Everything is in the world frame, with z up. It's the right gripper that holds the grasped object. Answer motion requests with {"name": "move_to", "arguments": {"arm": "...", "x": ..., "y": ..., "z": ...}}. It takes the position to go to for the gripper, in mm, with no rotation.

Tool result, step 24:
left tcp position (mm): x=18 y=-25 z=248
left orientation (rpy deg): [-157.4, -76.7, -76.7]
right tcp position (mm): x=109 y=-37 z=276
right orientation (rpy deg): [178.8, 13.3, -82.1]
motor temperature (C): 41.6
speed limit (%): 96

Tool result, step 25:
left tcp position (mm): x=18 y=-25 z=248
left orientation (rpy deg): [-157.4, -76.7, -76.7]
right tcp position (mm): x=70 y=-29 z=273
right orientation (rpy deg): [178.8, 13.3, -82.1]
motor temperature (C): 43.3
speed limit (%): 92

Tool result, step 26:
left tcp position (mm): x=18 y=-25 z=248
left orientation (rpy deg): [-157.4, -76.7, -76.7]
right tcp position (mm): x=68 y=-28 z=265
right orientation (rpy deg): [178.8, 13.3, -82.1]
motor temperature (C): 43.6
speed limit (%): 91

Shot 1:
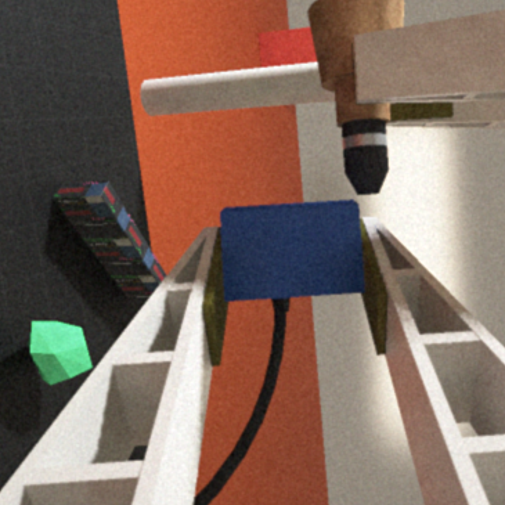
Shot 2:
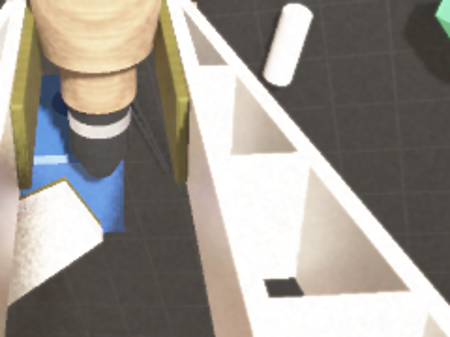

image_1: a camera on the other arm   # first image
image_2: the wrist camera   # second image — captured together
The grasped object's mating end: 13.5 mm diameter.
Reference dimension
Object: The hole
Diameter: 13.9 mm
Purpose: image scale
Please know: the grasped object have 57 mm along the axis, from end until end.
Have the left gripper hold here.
{"name": "move_to", "arguments": {"arm": "left", "x": 18, "y": -25, "z": 248}}
